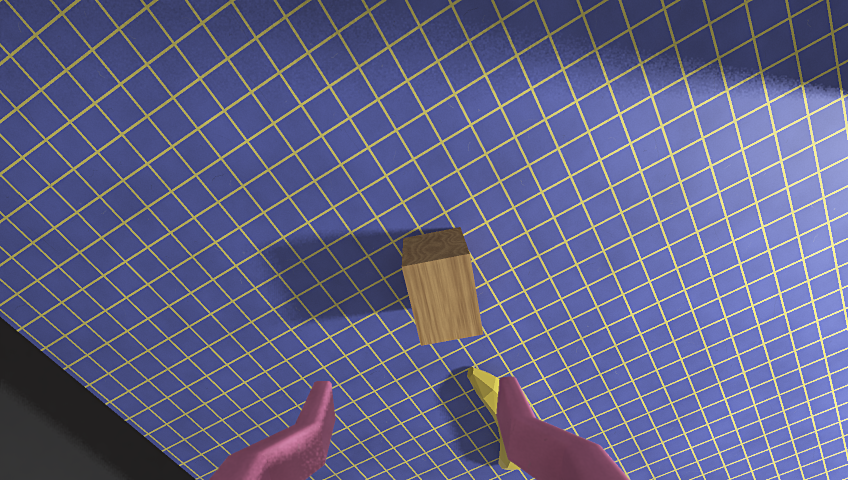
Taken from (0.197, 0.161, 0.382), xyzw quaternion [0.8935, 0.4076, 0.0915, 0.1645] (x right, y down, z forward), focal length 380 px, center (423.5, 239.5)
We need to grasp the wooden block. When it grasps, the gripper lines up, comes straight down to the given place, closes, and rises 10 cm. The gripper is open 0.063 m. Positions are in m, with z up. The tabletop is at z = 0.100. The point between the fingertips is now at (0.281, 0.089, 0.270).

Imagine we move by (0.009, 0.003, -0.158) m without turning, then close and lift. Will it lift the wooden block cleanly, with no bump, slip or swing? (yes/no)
no

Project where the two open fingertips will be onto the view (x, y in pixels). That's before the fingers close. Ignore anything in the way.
(384, 250) and (465, 249)

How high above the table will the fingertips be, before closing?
0.012 m

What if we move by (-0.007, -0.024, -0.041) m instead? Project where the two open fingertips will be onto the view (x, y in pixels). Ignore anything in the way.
(304, 354) and (433, 352)

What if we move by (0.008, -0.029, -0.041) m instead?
(319, 377) and (444, 375)
